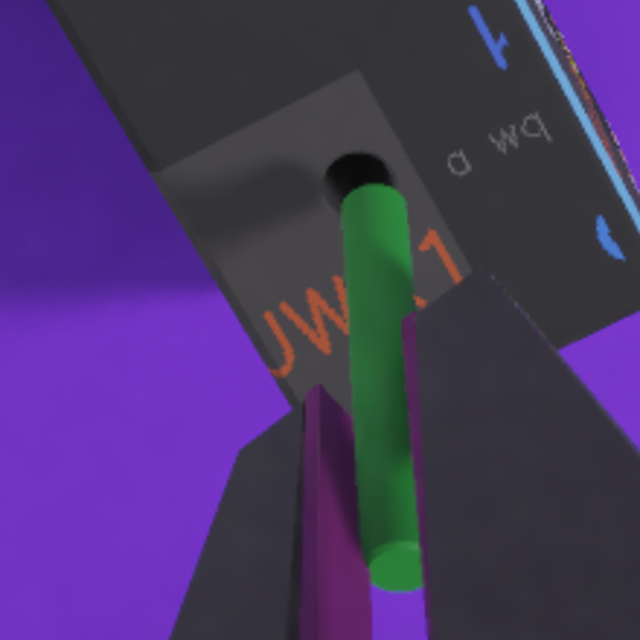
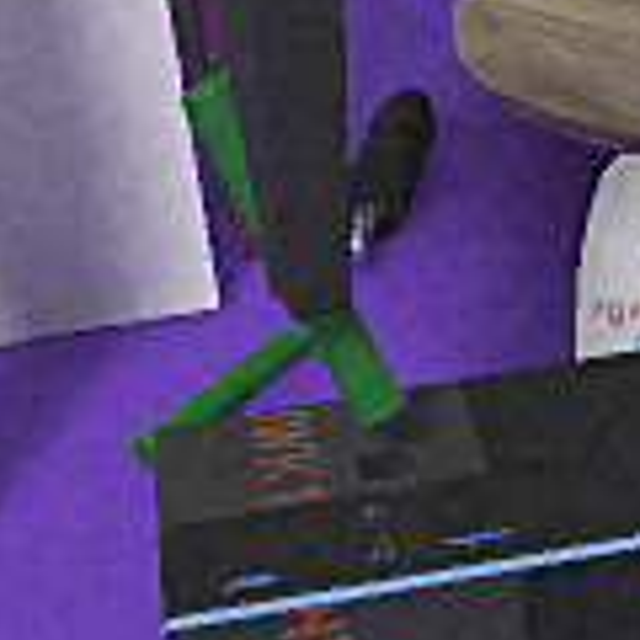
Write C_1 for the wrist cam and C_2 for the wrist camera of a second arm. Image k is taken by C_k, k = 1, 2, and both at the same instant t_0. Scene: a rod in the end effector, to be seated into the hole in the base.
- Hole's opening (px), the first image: [357, 187]
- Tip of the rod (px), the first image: [373, 205]
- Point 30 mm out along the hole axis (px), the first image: [365, 391]
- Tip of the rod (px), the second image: [382, 414]
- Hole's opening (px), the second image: [385, 461]
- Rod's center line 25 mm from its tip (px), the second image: [234, 138]
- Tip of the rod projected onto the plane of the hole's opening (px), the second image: [389, 469]
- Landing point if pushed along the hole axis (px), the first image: [371, 177]
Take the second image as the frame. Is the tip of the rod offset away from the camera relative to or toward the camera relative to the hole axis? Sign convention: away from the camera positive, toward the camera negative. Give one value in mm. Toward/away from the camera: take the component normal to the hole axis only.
-1.2
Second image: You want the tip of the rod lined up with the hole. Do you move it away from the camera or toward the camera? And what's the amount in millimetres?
Away, 1.2 mm
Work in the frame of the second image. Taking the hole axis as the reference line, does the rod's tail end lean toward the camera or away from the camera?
Away
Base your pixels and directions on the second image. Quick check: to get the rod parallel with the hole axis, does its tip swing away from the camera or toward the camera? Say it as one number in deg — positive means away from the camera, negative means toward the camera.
7.1
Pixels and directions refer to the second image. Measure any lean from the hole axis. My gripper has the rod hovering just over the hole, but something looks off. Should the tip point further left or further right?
Further left.
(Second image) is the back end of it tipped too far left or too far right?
left
